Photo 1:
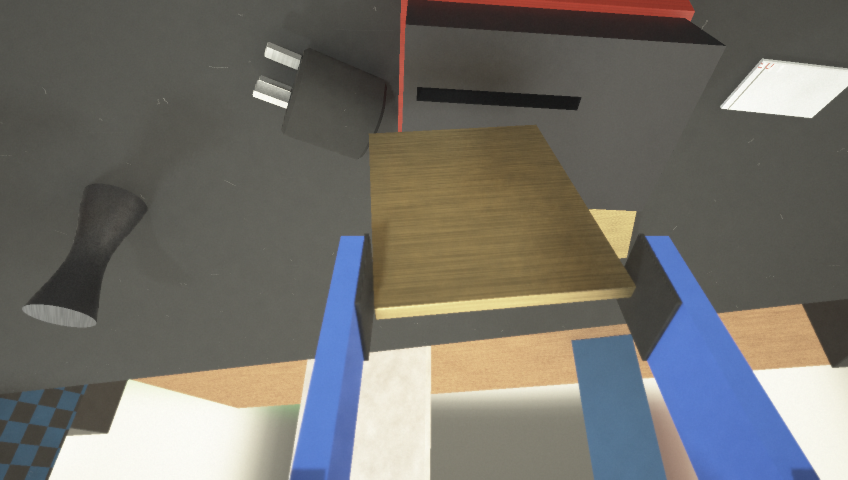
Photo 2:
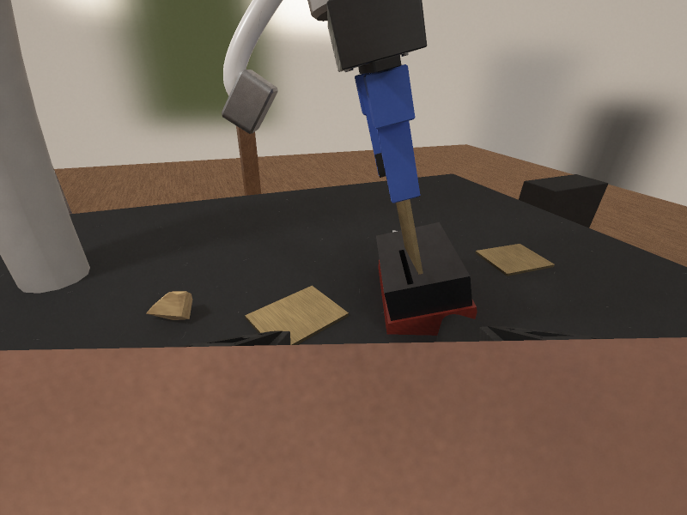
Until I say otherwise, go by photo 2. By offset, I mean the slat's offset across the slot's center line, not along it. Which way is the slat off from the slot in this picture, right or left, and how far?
Right, 8.5 mm

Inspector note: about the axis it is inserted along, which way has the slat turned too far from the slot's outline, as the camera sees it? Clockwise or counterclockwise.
counterclockwise

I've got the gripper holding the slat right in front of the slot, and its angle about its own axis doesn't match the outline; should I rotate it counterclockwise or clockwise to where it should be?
Rotate it 4° clockwise.

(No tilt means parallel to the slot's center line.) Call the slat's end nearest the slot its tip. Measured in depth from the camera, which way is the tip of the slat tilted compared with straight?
Toward the camera

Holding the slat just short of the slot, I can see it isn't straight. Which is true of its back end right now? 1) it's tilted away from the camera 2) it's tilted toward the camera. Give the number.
1

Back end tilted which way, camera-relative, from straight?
Away from the camera.

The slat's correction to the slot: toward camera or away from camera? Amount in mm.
Away from camera, 18.7 mm.
